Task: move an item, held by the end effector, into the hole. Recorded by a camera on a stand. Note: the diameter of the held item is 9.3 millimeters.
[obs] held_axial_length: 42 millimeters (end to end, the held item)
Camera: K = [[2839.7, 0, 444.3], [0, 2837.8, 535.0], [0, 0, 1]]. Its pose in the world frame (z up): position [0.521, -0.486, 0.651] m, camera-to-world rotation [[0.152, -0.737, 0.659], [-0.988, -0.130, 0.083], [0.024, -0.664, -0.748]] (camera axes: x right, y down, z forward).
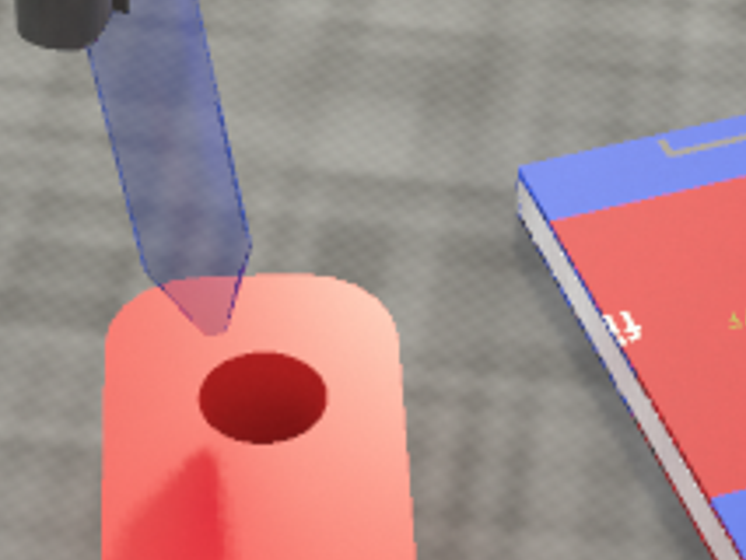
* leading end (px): (214, 327)
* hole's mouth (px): (263, 397)
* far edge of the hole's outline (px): (260, 351)
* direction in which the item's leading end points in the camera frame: [0.12, 0.70, 0.71]
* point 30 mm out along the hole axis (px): (254, 134)
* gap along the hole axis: 7.2 mm
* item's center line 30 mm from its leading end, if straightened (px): (200, 51)
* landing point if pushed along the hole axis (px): (217, 385)
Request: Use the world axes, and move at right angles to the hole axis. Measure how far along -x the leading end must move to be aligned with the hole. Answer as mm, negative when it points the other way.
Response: 0.7
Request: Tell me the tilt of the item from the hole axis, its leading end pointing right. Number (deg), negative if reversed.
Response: 8
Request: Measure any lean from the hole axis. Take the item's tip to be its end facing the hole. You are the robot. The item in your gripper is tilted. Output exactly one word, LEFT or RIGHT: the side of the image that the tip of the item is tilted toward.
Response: RIGHT
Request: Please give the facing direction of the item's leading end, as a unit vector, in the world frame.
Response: [-0.03, -0.15, -0.99]
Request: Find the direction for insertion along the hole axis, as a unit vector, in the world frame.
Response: [0.00, 0.00, -1.00]
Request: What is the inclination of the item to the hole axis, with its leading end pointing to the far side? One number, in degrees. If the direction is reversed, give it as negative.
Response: -4
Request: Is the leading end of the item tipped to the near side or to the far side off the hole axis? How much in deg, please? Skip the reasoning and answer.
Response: near side, 4 deg
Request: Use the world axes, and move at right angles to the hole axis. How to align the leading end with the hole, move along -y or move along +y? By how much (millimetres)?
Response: -y, 4.2 mm
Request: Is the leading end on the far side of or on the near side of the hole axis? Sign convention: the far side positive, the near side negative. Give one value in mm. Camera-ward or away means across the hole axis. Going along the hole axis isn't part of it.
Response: 1.6
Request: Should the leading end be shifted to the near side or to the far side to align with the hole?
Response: near side
